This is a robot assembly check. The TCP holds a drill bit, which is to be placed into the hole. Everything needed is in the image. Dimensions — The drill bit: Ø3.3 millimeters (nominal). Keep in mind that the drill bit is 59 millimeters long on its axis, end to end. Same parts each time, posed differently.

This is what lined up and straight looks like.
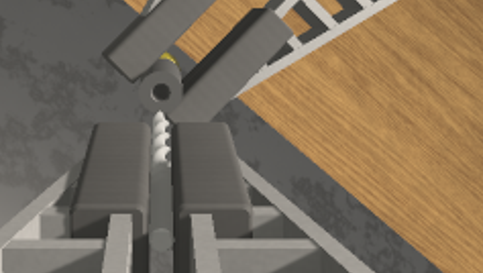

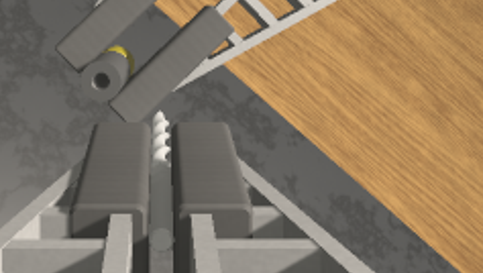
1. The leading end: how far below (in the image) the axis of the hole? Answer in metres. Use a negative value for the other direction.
0.001
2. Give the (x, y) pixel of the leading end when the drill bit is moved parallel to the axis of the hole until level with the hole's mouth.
(176, 86)
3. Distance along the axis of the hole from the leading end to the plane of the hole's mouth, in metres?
0.033 m
